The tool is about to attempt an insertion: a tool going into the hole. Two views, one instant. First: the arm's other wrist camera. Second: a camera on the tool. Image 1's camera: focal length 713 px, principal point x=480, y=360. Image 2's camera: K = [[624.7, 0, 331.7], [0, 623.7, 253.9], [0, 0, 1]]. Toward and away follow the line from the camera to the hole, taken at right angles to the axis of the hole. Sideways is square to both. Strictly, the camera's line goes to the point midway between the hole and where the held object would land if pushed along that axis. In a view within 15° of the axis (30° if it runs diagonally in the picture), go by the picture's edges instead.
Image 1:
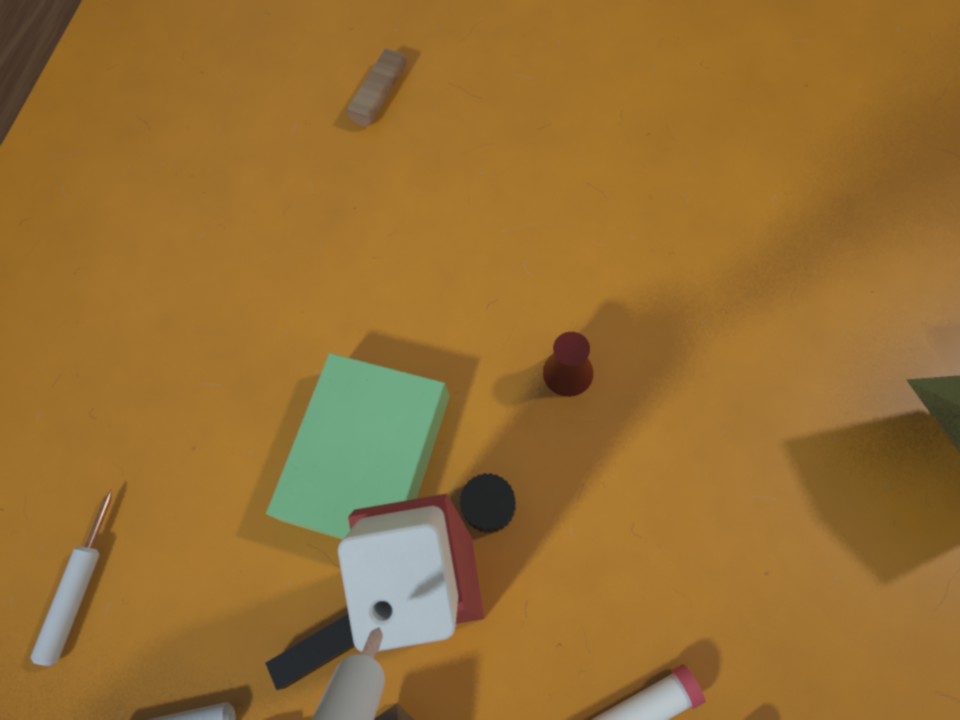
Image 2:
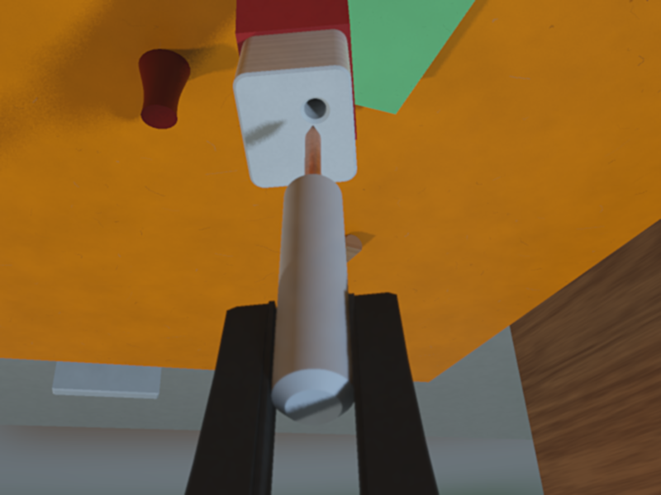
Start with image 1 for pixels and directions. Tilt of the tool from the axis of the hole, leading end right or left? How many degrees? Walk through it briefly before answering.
Leading end at x=379, y=628
30 mm back along its center line: x=360, y=675
If it were straight, that would be at x=361, y=675
The difference has a component of 0.3 px left
At about 4.21 px/mm, that's 0.3 / 4.21 = 0.1 mm
Its tail end leans asin(0.1 / 30) = 0° that way
Final answer: 0°
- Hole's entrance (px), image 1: x=382, y=611
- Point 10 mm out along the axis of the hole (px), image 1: x=377, y=624
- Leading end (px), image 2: x=312, y=126
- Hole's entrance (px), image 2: x=315, y=110
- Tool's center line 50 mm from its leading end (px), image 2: x=313, y=251
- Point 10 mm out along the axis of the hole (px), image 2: x=315, y=128
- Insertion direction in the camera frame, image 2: [-0.02, -0.63, 0.78]
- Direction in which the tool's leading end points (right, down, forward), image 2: [-0.03, -0.63, 0.78]
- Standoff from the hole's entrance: 10.6 mm
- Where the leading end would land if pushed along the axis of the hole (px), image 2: x=312, y=107
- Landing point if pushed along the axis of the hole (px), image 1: x=384, y=614
